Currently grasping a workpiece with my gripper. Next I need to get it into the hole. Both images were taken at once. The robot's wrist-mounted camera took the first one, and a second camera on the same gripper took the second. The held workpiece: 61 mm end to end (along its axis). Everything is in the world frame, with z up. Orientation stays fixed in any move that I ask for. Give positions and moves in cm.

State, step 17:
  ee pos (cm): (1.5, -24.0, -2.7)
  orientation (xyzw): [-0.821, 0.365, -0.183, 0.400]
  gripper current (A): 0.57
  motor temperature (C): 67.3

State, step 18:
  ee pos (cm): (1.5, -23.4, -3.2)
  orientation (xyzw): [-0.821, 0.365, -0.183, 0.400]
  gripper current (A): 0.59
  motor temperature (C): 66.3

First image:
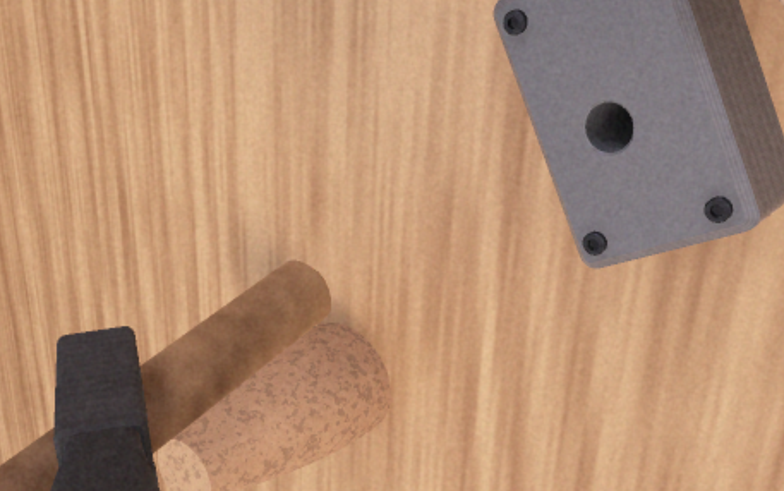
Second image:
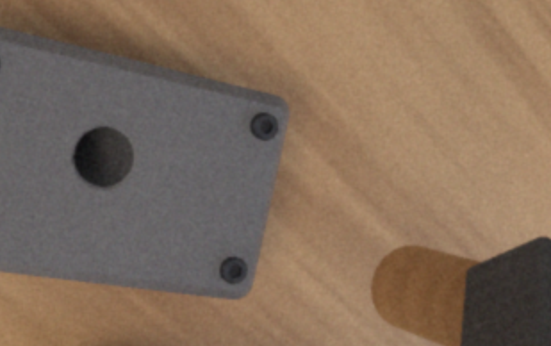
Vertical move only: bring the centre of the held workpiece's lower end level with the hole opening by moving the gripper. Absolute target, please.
(1.5, -23.4, -11.9)
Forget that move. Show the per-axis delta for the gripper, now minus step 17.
(0.0, 0.6, -0.5)
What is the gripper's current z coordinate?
-3.2 cm
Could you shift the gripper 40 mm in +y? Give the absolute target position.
(1.5, -19.4, -3.2)
